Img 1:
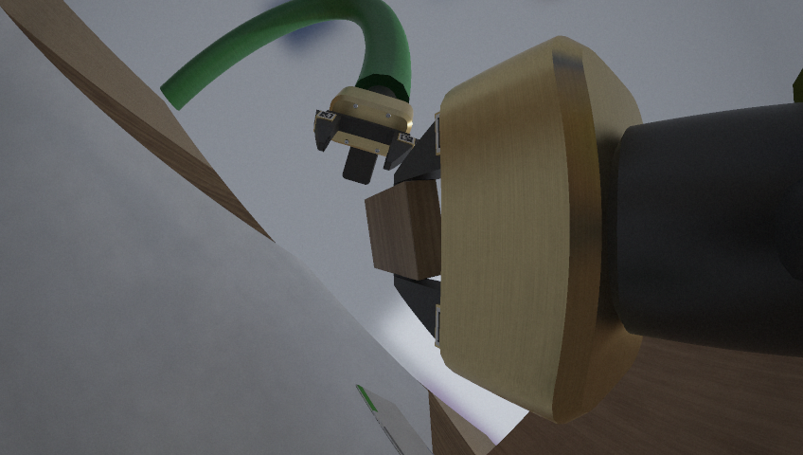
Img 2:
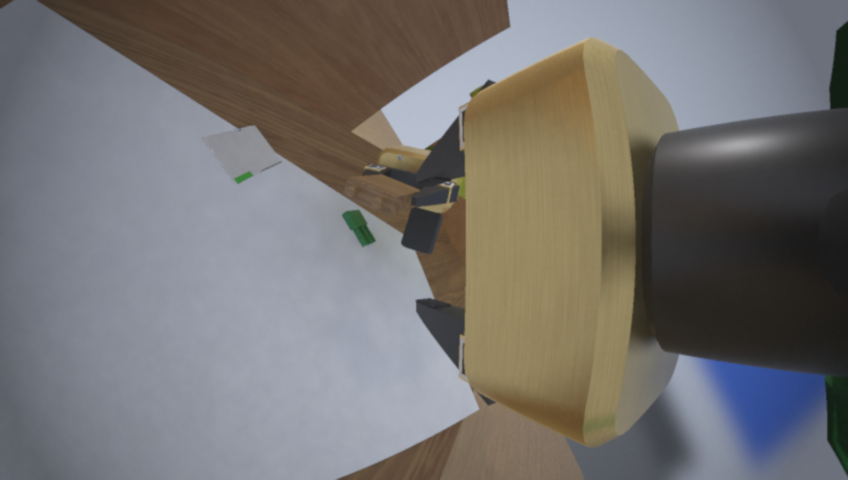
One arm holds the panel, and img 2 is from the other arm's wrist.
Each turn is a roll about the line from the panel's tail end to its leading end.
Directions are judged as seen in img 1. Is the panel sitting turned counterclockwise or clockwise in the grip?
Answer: Counterclockwise
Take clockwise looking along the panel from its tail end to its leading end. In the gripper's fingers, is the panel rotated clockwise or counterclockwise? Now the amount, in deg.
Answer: Counterclockwise, 8 degrees
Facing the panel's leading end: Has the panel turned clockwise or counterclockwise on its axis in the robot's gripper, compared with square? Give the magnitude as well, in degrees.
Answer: Clockwise, 8 degrees
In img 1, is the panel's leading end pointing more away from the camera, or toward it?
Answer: Away
